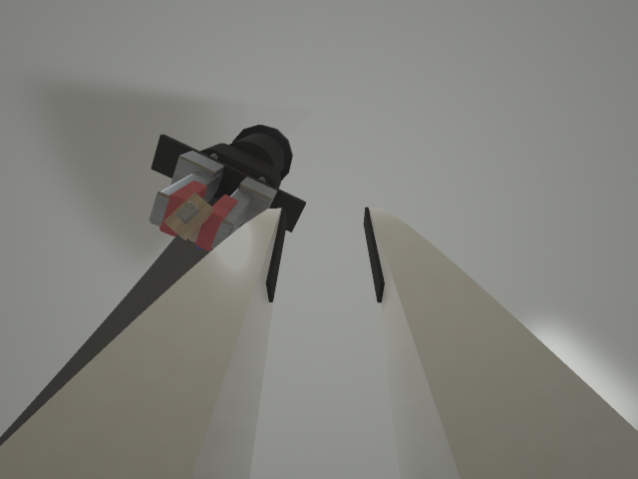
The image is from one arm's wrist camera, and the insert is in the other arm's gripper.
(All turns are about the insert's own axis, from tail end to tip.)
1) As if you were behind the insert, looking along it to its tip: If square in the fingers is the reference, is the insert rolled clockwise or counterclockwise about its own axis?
counterclockwise
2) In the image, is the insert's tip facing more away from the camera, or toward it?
toward
